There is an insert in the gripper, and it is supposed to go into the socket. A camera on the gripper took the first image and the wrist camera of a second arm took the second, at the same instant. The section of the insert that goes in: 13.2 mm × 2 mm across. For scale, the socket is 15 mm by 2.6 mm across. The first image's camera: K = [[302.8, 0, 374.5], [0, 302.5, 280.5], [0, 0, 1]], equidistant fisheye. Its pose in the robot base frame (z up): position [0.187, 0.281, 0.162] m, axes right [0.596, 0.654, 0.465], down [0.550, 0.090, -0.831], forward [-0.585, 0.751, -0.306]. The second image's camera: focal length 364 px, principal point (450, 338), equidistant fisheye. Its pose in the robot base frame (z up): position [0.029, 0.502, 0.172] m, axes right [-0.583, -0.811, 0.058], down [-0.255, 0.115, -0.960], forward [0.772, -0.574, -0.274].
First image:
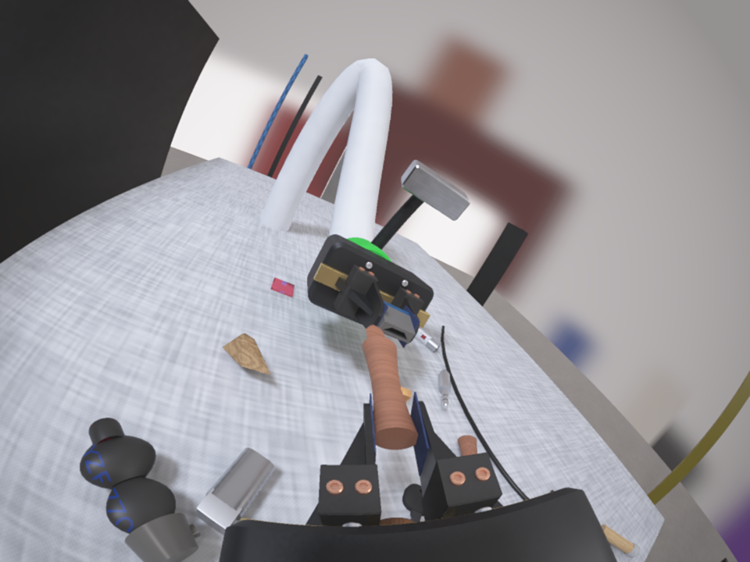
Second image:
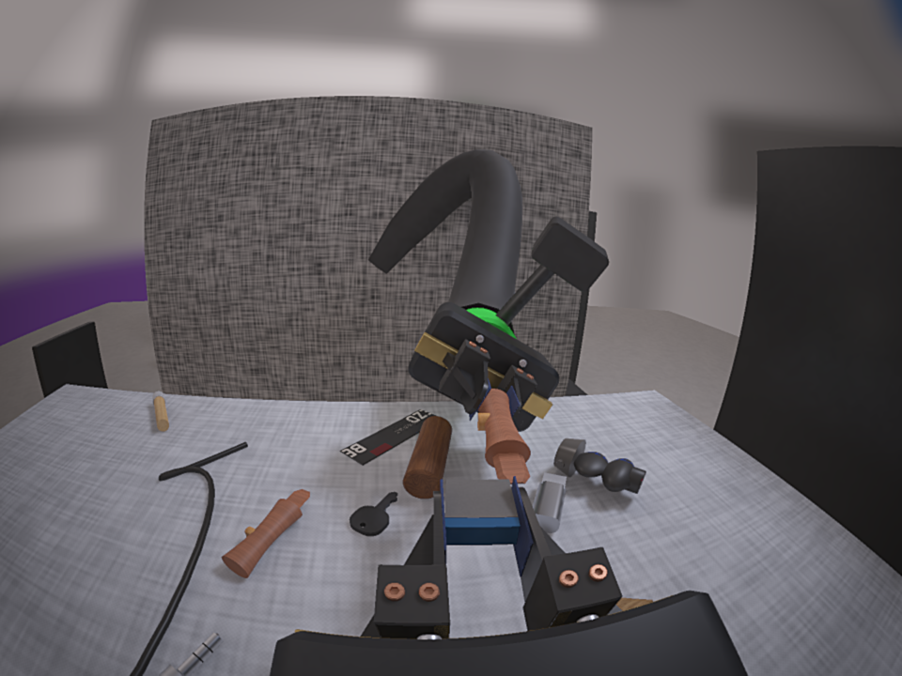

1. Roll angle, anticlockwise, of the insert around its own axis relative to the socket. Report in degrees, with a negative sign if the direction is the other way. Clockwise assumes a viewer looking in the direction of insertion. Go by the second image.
-1

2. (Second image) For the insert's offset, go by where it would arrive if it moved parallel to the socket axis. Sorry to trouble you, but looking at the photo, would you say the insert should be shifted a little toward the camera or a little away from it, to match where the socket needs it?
toward

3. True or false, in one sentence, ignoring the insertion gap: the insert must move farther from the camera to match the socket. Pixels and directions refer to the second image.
False, it must not move farther from the camera.
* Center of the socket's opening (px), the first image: (396, 332)
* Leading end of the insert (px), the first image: (375, 326)
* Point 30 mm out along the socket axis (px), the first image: (404, 364)
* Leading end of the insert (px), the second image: (516, 483)
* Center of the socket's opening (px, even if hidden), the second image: (477, 488)
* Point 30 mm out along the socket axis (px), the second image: (473, 447)
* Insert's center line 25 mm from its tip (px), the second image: (506, 449)
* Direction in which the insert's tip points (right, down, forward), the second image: [0.02, 0.23, -0.97]
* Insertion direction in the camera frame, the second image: [-0.01, 0.23, -0.97]
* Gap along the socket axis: 3 mm
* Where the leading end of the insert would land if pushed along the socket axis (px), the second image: (517, 488)
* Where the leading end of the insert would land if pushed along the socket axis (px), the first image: (375, 323)

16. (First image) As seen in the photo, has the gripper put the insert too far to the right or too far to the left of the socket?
It has put it too far to the left.
